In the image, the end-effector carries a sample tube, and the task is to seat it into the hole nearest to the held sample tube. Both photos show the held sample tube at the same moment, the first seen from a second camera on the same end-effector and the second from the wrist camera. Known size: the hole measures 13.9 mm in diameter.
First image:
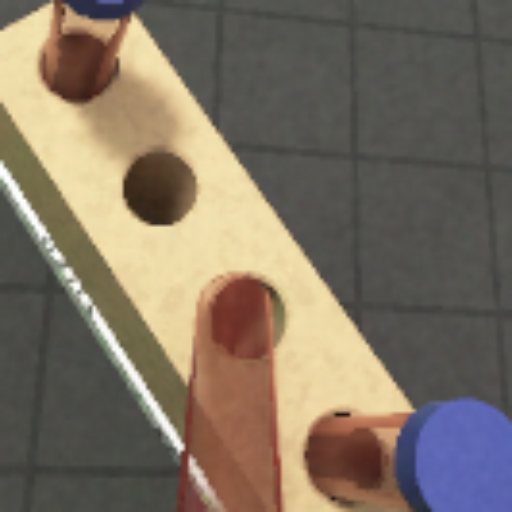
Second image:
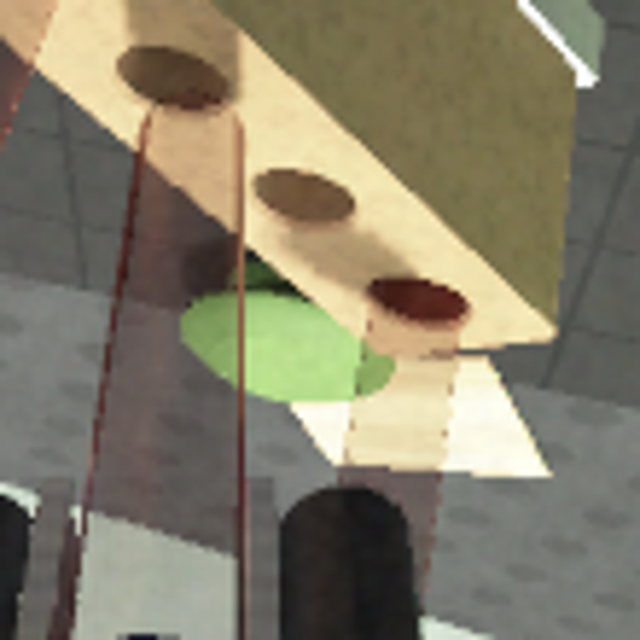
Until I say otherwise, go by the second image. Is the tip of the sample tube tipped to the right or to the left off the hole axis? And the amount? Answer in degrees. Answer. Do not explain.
5° left
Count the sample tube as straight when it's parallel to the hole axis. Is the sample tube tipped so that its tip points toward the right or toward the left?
Its tip points toward the left.
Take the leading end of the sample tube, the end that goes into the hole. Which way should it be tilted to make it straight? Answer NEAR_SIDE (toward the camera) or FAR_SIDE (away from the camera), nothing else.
NEAR_SIDE
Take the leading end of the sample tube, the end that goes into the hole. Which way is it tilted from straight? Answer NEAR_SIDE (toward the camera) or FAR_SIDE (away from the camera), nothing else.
FAR_SIDE
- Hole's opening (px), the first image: (250,317)
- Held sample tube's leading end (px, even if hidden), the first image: (234,306)
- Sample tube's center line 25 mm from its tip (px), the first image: (232,385)
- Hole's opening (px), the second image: (169,83)
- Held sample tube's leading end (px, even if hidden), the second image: (191,137)
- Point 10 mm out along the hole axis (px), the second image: (148,155)
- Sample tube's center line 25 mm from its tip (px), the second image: (183,248)
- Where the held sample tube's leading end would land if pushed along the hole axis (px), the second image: (204,95)
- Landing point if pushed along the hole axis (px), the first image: (226,309)
